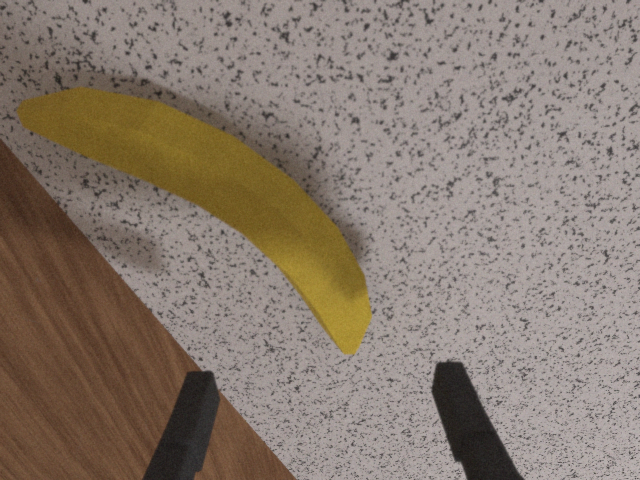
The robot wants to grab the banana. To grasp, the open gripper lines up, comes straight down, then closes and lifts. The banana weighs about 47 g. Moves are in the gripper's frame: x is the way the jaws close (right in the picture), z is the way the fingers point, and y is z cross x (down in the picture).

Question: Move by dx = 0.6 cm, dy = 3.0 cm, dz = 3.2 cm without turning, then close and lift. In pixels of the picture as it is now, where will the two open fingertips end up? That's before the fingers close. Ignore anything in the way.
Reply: (261, 369) and (414, 363)

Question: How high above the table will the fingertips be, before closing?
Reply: 1.3 cm

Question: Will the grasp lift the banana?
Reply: No.
